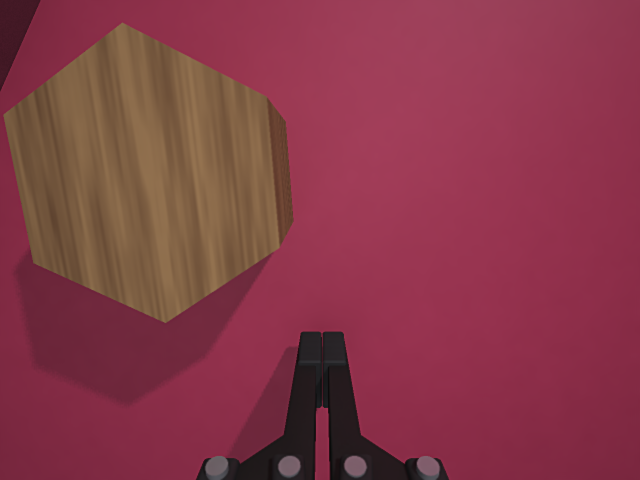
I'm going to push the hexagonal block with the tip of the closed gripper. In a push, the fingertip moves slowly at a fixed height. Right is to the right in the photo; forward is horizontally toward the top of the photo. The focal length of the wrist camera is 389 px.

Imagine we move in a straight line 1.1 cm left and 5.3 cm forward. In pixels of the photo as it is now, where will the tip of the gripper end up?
(288, 196)

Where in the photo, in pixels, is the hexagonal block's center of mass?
(181, 180)

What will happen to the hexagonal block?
It slides, and turns counterclockwise by about 15° (seen from above).
